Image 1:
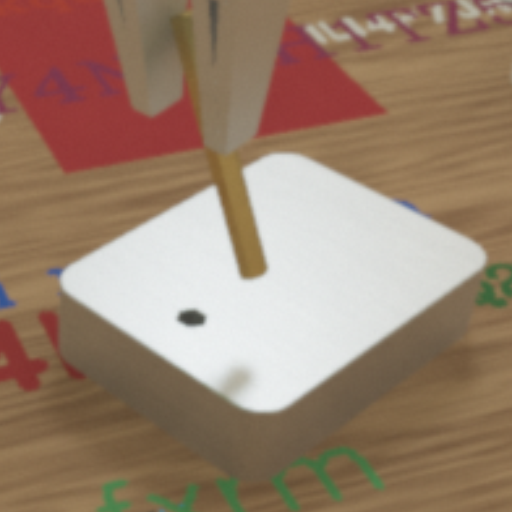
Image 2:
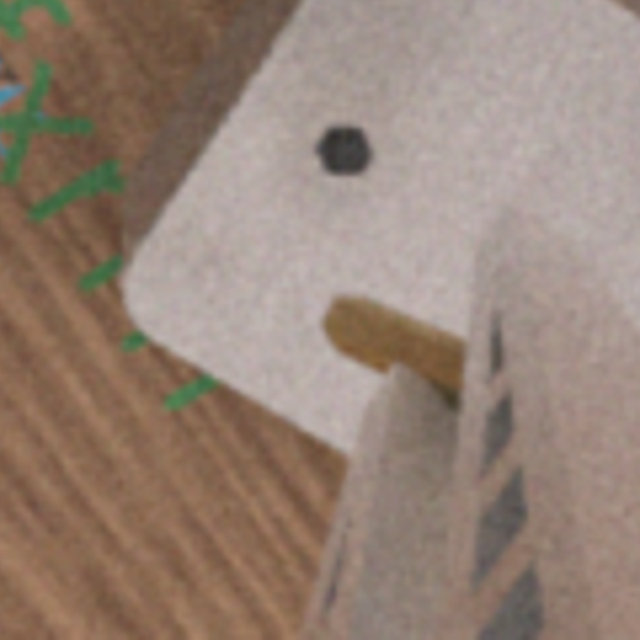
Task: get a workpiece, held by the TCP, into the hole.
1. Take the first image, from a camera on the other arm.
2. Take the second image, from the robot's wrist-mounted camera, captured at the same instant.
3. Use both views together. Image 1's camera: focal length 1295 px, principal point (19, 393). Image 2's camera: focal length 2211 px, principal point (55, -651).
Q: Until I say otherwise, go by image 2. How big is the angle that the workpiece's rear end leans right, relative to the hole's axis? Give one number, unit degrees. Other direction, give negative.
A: 19
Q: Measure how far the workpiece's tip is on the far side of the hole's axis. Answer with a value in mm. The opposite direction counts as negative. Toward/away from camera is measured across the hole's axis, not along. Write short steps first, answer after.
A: Image 2: leading end at (347, 323), hole at (343, 153)
Image 1: leading end at (255, 275), hole at (191, 317)
Let g be the gap along the axis, d the offset away from image 2's camera, and s the offset to the right in image 2
s ≈ -2.1 mm
In image 2 it looks 13.3 mm out along the axis: 0.47 g + 0.88 d + 0.01 s = 13.3
In image 1 it looks 7.5 mm out along the axis: 0.78 g + 0.02 d + 0.62 s = 7.5
Solving: g = 11.0 mm, d = 9.2 mm
Answer: 9.2
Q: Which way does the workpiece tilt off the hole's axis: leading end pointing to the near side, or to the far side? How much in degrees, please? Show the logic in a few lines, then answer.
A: Leading end at (347, 323)
20 mm back along its center line: (438, 365)
If it were straight, that would be at (371, 476)
The difference has a component of 82.2 px to the near side
At about 12.27 px/mm, that's 82.2 / 12.27 = 6.7 mm
Its rear end leans asin(6.7 / 20) = 20° that way, so its leading end points to the far side
Answer: 20° to the far side
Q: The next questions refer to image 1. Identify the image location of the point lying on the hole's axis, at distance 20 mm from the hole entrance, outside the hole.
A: (201, 217)
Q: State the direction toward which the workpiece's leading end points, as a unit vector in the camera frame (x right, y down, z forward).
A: [0.31, 0.89, 0.33]
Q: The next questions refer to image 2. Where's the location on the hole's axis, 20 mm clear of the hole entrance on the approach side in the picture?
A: (366, 278)
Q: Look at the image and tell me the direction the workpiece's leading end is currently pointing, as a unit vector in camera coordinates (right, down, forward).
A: [-0.22, 0.26, 0.94]
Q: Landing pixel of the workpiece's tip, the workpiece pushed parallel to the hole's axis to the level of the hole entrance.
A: (336, 252)
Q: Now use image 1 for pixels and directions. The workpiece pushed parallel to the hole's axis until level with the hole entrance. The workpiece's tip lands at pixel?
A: (247, 329)
